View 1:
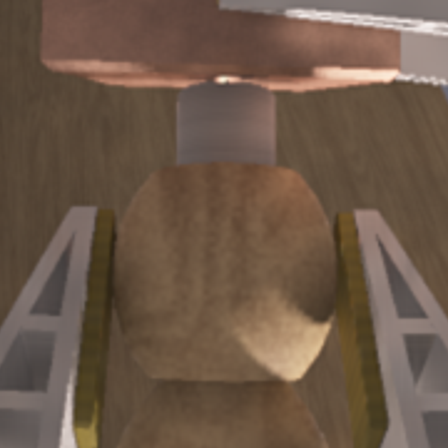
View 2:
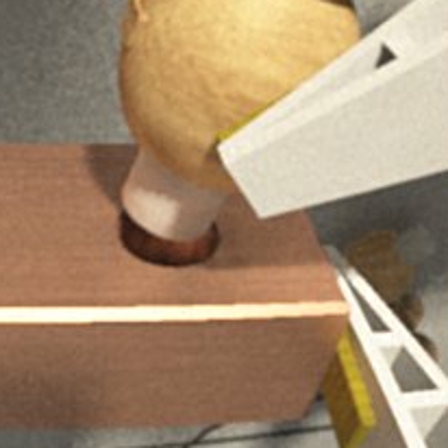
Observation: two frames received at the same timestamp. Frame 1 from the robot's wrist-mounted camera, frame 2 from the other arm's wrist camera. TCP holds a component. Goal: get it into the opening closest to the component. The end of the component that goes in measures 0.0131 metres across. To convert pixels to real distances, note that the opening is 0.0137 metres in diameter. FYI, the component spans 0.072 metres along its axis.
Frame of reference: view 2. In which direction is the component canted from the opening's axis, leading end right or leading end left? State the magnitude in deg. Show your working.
Leading end at [164, 210]
30 mm back along its center line: [256, 21]
If it were straight, that would be at [190, 8]
The difference has a component of 67.1 px right
At about 8.37 px/mm, that's 67.1 / 8.37 = 8.0 mm
Its back end leans asin(8.0 / 30) = 15° that way, so its leading end points left
Final answer: 15° left
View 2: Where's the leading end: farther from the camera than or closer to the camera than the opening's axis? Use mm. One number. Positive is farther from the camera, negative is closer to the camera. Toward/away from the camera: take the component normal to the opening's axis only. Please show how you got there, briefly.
View 2: leading end at [164, 210], opening at [167, 231]
View 1: leading end at [226, 94], opening at [244, 80]
Let g be the gap along the axis, d the offset away from view 2's camera, and s the offset to the right in view 2
s ≈ -0.8 mm
In view 2 it looks 2.8 mm out along the axis: 0.78 g + 0.63 d = 2.8
In view 1 it looks -2.3 mm across the axis (right is positive): -0.95 d + 0.3 s = -2.3
Solving: g = 1.8 mm, d = 2.2 mm
Final answer: 2.2
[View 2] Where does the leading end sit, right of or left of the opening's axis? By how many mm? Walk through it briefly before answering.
Leading end at [164, 210], opening at [167, 231]
Gap along the axis ≈ 1.8 mm
Pushed straight in, it lands at [163, 220]
Its miss has a component of 6.0 px left
Scale that way ≈ 7.13 px/mm
Offset = 6.0 / 7.13 = 0.8 mm
Final answer: 0.8 mm left
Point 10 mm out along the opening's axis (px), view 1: [241, 155]
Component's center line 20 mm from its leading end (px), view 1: [225, 242]
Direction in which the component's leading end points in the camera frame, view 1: [0.01, -0.98, 0.21]
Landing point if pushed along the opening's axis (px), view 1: [226, 80]
